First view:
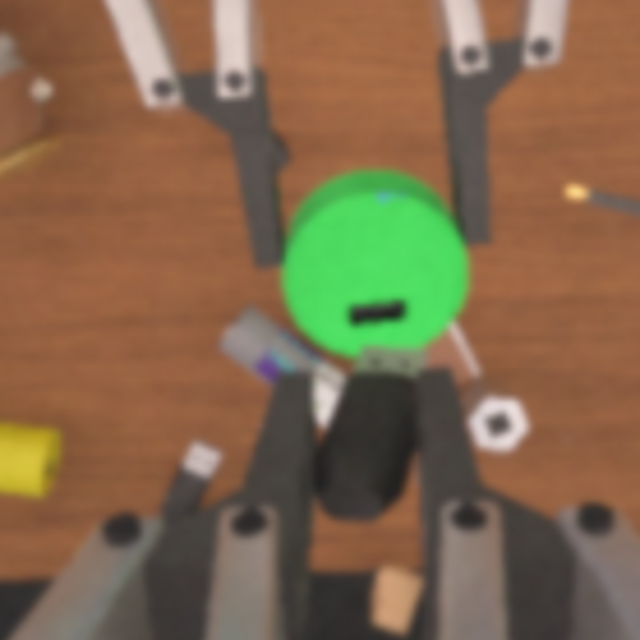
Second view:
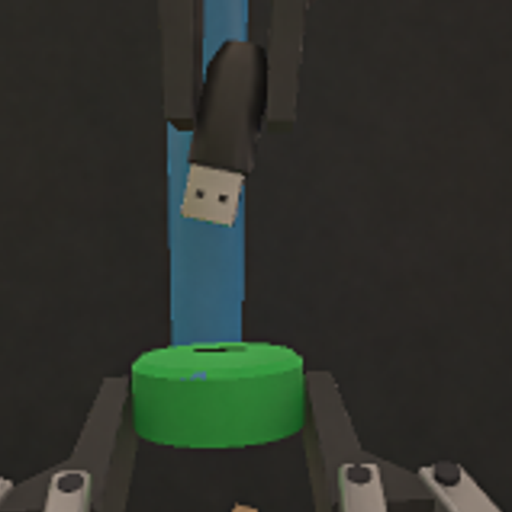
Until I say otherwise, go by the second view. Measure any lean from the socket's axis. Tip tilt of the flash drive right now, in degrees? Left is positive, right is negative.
+14°
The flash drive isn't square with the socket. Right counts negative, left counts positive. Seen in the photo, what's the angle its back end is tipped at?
-14°
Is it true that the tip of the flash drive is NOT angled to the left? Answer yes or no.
no
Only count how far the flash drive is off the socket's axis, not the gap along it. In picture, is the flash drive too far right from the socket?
No
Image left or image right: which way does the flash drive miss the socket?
Image left
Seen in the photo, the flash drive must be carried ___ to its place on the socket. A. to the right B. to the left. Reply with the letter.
A
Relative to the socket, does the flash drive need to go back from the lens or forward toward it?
Back from the lens, 7.3 mm.
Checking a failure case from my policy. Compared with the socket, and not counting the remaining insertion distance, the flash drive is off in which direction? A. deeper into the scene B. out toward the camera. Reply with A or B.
B
